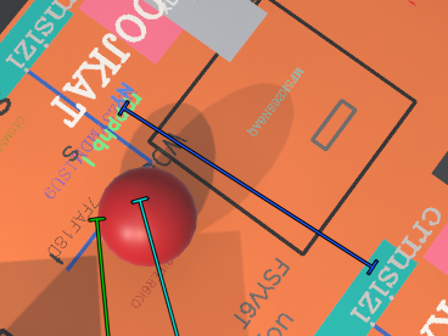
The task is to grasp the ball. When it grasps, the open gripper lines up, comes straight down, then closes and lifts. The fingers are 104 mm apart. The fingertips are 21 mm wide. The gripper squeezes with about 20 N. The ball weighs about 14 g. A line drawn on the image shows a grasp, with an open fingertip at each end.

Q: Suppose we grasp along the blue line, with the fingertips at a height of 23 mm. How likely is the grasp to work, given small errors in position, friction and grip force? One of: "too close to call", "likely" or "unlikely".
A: unlikely
